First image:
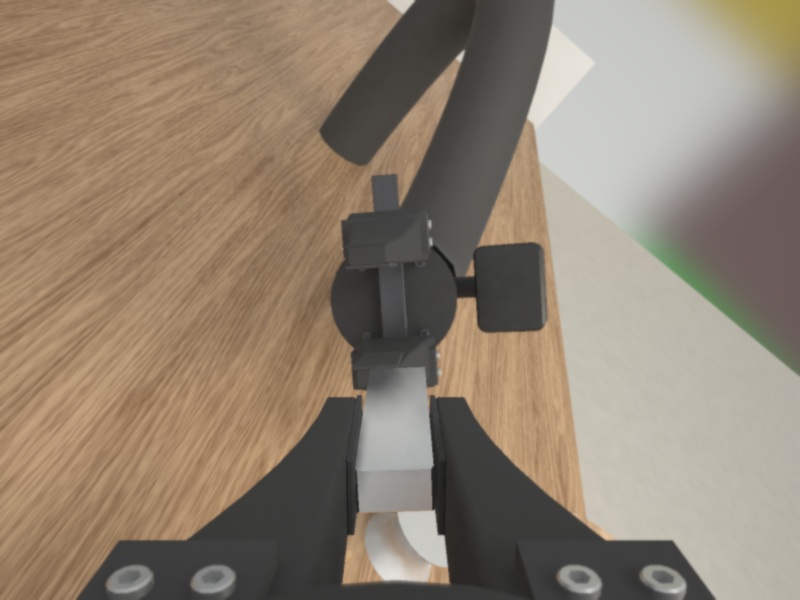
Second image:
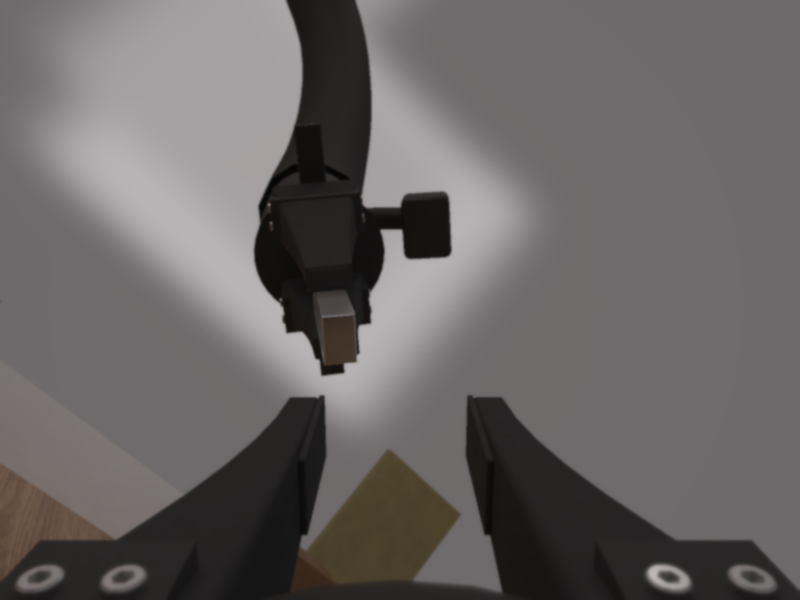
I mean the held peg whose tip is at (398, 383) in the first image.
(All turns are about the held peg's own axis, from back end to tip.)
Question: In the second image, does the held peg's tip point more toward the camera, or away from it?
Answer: Toward
